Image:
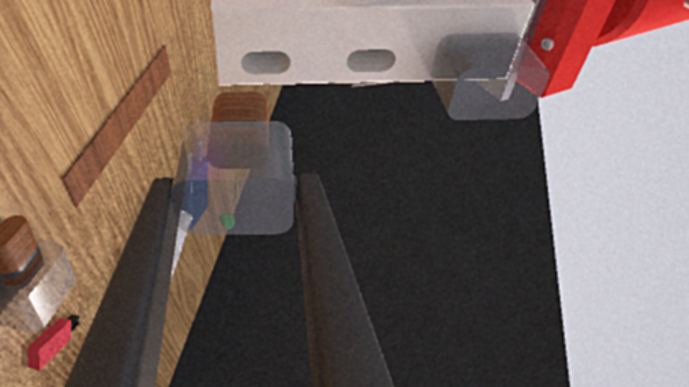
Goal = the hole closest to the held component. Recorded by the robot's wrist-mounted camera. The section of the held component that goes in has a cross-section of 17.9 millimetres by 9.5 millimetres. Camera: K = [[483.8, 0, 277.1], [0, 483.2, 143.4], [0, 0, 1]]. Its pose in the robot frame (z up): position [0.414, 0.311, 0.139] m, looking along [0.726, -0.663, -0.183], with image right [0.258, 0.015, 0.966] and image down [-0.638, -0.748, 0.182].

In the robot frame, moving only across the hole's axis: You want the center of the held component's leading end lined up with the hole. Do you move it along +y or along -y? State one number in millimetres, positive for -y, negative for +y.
0.4
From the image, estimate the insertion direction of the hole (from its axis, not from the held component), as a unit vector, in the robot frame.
[0.96, 0.00, -0.29]
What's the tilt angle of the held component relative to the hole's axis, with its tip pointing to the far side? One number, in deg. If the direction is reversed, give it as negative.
0
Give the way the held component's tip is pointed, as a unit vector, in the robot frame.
[0.96, 0.00, -0.27]
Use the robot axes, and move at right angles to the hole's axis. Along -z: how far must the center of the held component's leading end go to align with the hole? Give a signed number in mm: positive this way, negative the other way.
-8.1
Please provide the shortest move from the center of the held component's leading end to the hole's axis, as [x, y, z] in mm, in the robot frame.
[2.5, -0.4, 8.1]
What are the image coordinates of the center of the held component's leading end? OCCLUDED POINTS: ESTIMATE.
(241, 103)
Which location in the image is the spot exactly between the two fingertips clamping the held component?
(237, 190)
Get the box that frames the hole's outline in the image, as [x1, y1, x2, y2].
[241, 51, 290, 74]
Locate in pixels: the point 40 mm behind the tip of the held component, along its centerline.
(235, 194)
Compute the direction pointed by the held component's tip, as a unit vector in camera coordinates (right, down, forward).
[-0.02, -0.66, 0.75]
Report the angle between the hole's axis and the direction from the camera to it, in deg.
32 degrees
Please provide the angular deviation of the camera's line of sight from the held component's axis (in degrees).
37 degrees
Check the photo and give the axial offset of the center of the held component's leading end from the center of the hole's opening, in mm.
24.6 mm
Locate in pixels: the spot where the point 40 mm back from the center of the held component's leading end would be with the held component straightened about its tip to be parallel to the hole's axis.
(238, 194)
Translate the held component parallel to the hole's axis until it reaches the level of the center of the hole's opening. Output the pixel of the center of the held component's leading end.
(242, 62)
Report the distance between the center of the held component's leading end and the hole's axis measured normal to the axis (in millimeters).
8.5 mm
